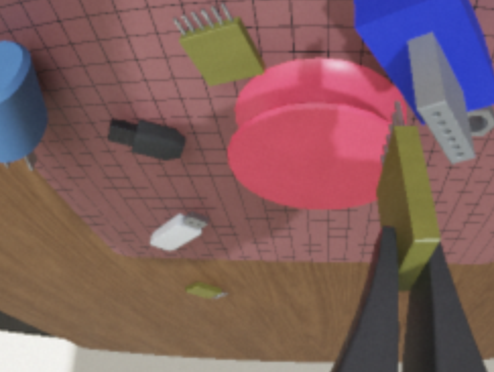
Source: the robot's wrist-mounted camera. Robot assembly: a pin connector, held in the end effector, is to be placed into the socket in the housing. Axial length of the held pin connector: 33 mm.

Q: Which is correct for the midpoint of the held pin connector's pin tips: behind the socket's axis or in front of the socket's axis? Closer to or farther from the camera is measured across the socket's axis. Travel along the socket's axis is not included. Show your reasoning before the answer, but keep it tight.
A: Tip at [389, 130], socket at [448, 136]
Gap along the axis ≈ 4.3 mm
Pushed straight in, it lands at [388, 115]
Its miss has a component of 26.6 px toward the viewer
Scale that way ≈ 2.68 px/mm
Offset = 26.6 / 2.68 = 9.9 mm
Final answer: In front
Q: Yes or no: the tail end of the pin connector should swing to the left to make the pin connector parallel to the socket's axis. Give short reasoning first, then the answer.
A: Tip at [389, 130]
30 mm back along its center line: [410, 256]
If it were straight, that would be at [396, 260]
The difference has a component of 14.2 px to the right
At about 5.41 px/mm, that's 14.2 / 5.41 = 2.6 mm
Its tail end leans asin(2.6 / 30) = 5° that way, so its tip points to the left
Final answer: Yes
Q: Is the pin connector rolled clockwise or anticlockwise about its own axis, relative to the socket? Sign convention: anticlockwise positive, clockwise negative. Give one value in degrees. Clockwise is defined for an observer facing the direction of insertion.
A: -35
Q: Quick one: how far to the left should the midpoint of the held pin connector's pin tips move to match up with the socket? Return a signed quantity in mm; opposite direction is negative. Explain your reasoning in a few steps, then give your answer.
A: Tip at [389, 130], socket at [448, 136]
Gap along the axis ≈ 4.3 mm
Pushed straight in, it lands at [388, 115]
Its miss has a component of 57.8 px to the left
Scale that way ≈ 4.35 px/mm
Offset = 57.8 / 4.35 = 13.3 mm
Final answer: -13.3
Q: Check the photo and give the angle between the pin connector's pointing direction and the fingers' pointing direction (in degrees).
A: 10 degrees
